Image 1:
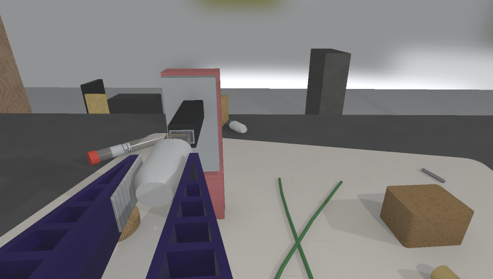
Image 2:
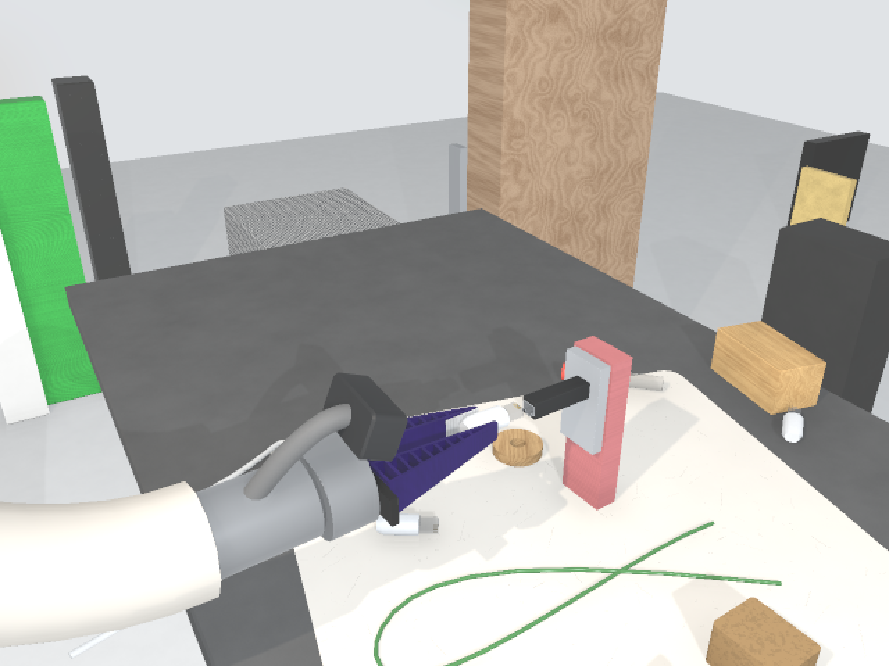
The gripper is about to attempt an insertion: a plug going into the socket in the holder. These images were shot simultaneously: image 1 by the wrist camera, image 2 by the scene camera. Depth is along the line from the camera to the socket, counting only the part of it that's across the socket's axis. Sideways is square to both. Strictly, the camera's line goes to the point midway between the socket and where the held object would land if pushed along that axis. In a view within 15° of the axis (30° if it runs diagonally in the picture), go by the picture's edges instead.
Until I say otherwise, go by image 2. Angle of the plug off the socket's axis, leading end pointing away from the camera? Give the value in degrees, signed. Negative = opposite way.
0
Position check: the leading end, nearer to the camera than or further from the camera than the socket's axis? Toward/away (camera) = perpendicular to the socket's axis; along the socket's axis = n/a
nearer
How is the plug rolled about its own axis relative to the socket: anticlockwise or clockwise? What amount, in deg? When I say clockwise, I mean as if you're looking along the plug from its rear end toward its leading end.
0°
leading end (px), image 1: [178, 139]
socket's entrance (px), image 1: [182, 136]
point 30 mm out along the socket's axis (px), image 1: [171, 162]
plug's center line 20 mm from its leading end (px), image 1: [171, 157]
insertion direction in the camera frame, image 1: [-0.08, -0.38, 0.92]
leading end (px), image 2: [518, 409]
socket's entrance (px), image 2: [528, 407]
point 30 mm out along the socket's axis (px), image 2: [496, 420]
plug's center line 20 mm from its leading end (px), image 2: [496, 417]
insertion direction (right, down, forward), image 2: [0.83, -0.26, 0.50]
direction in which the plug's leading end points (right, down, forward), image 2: [0.83, -0.26, 0.50]
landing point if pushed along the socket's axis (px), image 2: [529, 405]
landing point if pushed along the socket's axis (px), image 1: [181, 132]
